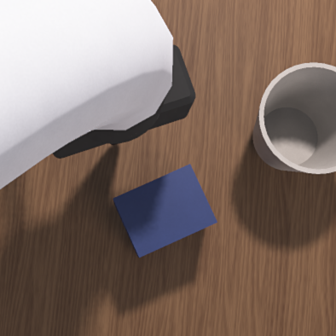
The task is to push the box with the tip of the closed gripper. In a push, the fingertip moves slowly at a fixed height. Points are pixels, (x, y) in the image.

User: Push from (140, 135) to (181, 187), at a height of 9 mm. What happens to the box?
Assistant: It slides, and turns clockwise by about 25° (seen from above).
